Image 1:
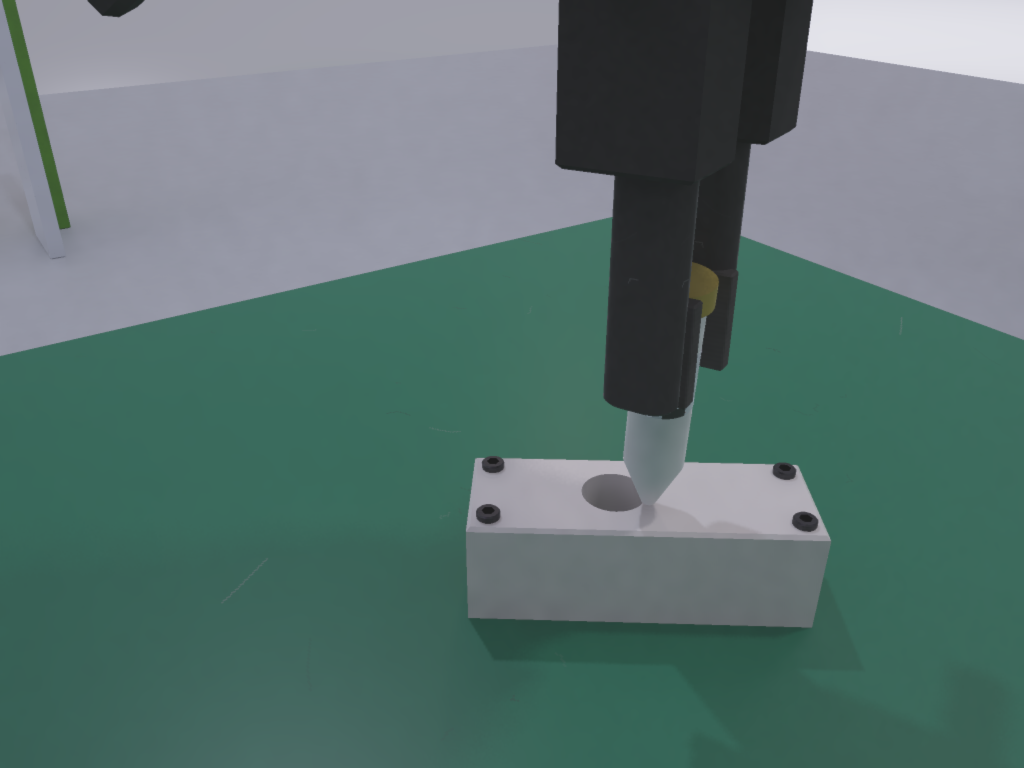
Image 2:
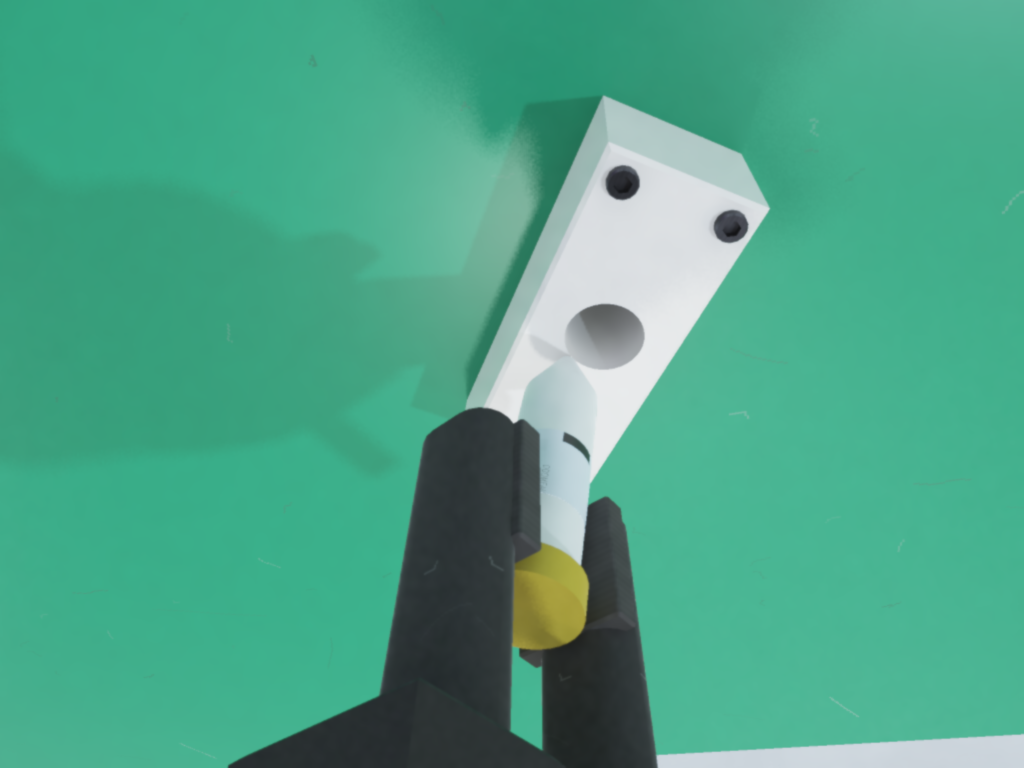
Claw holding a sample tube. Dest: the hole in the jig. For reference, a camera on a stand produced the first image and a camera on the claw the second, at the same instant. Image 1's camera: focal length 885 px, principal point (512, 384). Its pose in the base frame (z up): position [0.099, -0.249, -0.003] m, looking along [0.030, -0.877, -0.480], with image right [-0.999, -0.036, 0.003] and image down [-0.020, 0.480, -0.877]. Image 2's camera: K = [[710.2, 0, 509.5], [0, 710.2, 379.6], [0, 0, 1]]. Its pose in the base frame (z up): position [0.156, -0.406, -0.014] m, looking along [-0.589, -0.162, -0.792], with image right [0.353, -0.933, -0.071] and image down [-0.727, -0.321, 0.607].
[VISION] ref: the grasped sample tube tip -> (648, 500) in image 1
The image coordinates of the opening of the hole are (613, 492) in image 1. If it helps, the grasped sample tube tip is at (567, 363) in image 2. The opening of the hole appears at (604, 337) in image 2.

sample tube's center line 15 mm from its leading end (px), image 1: (653, 456)
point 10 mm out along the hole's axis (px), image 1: (616, 461)
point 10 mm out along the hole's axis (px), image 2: (606, 364)
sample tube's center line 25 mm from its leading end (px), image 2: (554, 434)
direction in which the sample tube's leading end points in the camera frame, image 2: [0.16, -0.58, 0.80]
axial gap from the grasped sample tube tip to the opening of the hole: 1 mm
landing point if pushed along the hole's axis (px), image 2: (567, 360)
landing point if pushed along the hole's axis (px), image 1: (648, 504)
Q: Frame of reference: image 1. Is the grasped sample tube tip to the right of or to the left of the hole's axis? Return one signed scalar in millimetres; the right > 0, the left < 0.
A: 9
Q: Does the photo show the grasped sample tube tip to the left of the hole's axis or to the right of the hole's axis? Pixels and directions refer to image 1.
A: right
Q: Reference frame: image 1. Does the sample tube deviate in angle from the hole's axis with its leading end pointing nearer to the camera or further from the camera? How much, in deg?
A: 6° further
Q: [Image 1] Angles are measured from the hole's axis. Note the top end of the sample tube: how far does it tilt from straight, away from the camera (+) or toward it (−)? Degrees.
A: -6°
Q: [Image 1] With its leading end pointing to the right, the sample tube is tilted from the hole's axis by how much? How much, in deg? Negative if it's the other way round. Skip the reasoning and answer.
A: -1
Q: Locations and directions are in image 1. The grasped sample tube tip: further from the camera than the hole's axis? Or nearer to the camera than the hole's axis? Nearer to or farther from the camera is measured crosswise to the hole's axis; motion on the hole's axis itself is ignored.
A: nearer
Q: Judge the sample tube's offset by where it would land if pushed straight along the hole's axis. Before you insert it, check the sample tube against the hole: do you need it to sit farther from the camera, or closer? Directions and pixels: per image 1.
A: Farther
